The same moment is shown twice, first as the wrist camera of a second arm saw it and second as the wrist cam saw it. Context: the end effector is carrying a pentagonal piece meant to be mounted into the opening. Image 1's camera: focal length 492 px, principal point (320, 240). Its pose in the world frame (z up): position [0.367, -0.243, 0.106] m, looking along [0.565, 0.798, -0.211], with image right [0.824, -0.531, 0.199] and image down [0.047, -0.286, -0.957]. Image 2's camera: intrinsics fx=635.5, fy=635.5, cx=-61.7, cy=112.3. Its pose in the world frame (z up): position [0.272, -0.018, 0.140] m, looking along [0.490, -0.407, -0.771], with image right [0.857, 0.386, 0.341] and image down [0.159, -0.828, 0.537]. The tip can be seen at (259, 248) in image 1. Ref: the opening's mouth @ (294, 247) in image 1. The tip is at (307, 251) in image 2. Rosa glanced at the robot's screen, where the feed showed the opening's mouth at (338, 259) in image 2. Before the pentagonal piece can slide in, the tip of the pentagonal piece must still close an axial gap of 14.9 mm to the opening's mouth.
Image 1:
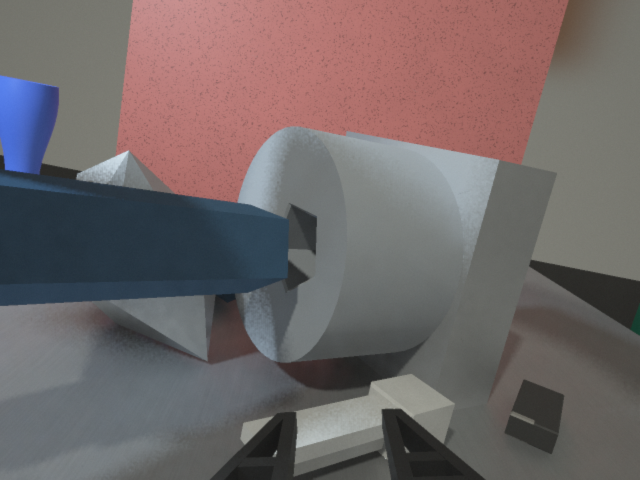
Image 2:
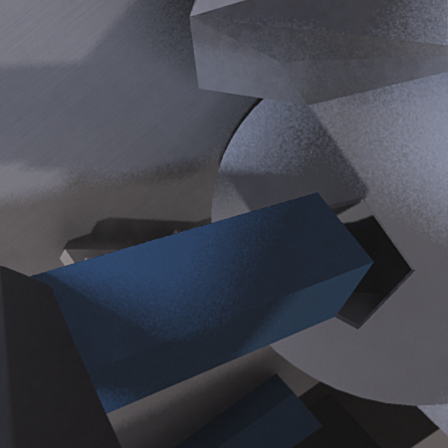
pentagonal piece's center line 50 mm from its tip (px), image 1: (141, 243)
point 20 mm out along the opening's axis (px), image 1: (248, 245)
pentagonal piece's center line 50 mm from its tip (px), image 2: (173, 298)
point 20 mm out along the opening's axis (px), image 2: (299, 254)
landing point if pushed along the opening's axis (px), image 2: (335, 254)
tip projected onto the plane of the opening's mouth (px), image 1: (293, 250)
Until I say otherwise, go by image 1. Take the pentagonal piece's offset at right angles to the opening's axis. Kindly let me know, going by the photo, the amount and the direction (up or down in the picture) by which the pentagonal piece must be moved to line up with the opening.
Up, 1 mm
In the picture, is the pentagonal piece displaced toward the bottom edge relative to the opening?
Yes
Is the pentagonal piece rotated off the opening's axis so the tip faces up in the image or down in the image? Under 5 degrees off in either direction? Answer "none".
none
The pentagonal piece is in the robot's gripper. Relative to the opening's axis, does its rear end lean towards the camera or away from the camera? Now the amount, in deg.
towards, 19 degrees
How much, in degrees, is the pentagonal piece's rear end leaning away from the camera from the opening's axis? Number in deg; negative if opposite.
-19
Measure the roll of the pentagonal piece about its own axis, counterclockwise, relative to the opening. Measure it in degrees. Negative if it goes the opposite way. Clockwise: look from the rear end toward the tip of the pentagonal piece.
0
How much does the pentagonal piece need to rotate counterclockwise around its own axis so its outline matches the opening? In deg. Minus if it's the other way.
0
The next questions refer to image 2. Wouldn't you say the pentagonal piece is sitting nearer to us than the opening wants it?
No
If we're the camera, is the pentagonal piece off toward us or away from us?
away from us
